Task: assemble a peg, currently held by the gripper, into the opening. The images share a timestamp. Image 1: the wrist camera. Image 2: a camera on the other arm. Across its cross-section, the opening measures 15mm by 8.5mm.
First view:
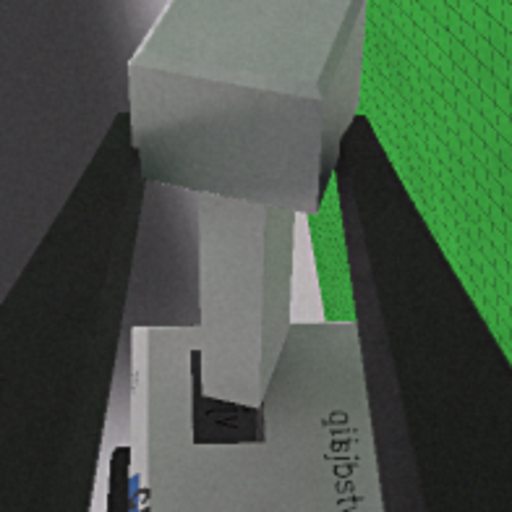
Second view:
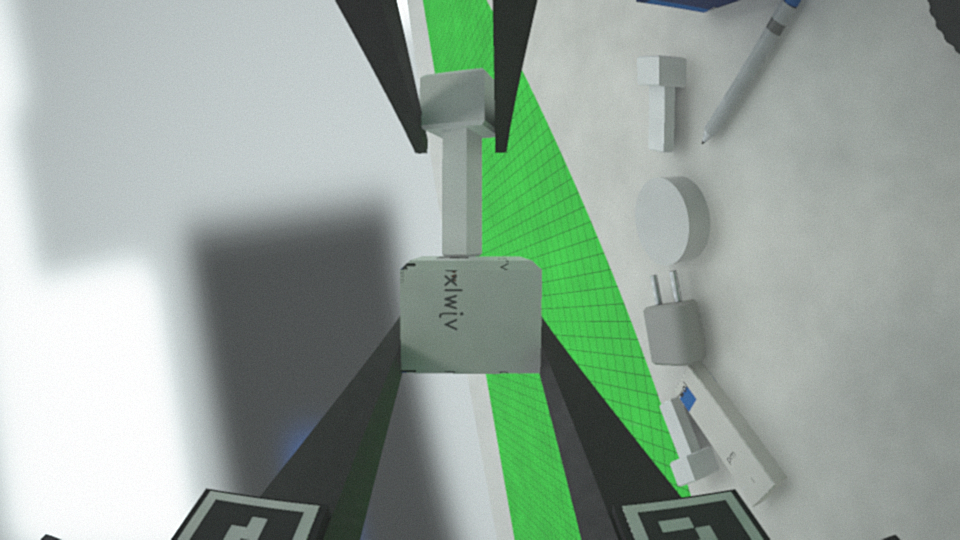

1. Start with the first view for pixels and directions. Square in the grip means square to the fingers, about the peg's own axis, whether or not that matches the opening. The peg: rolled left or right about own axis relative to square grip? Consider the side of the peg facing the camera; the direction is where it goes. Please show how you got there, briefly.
Across its tip, its midline runs from [224, 360] to [268, 370]
Square in the fingers, that would run from [223, 365] to [269, 365]
So it's rolled about 16° left
Answer: Left
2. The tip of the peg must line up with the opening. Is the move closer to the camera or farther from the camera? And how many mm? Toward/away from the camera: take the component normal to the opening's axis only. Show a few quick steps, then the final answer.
The first view: tip at [246, 365], opening at [227, 394]
The second view: tip at [462, 256], opening at [453, 257]
Let g be the gap along the axis, d the offset away from the first view's camera, and s the offset to the right in the first view
s ≈ 2.3 mm
In the first view it looks 3.7 mm out along the axis: 0.63 g + 0.77 d - 0.01 s = 3.7
In the second view it looks 0.3 mm out along the axis: 1.0 g + 0.04 d = 0.3
Solving: g = 0.1 mm, d = 4.7 mm
Answer: Closer, 4.7 mm
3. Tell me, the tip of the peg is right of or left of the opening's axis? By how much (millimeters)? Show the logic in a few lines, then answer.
Tip at [246, 365], opening at [227, 394]
Gap along the axis ≈ 0.2 mm
Pushed straight in, it lands at [246, 366]
Its miss has a component of 19.1 px right
Scale that way ≈ 8.22 px/mm
Offset = 19.1 / 8.22 = 2.3 mm
Answer: Right, 2.3 mm
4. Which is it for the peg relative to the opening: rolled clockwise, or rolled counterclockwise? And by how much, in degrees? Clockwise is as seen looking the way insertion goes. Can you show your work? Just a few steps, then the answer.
Across its tip, its midline runs from [224, 360] to [268, 370]
Matched to the opening, that would run from [223, 365] to [269, 364]
So it's rolled about 19° clockwise
Answer: Clockwise, 19°
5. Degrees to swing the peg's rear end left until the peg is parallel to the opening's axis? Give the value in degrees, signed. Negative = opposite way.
0
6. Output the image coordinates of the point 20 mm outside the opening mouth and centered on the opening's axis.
[227, 280]
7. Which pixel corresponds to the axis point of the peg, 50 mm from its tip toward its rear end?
[252, 31]
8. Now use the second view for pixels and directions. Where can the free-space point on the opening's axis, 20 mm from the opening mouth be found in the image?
[453, 184]
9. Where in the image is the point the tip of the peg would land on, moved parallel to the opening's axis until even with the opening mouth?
[462, 257]
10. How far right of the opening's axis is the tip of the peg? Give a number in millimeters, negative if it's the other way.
2.7
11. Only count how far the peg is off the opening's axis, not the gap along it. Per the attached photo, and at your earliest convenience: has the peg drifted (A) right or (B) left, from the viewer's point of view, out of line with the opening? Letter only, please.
A
